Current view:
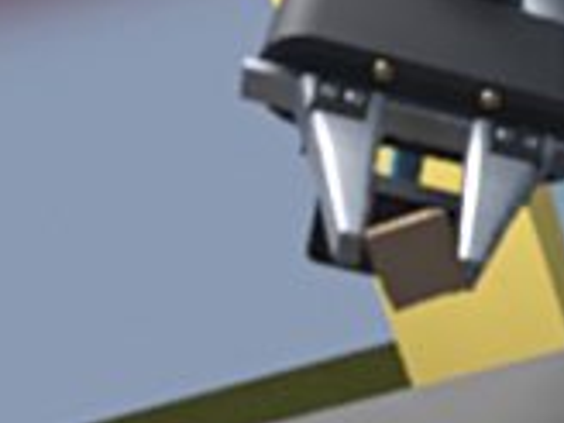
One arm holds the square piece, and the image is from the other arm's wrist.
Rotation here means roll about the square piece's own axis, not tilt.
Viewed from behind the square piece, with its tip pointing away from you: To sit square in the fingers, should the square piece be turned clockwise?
no
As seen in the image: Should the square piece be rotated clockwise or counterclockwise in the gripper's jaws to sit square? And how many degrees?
clockwise, 32 deg
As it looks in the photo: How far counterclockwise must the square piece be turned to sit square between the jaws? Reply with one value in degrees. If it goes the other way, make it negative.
-32
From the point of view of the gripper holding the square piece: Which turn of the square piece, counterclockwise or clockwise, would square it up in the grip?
counterclockwise
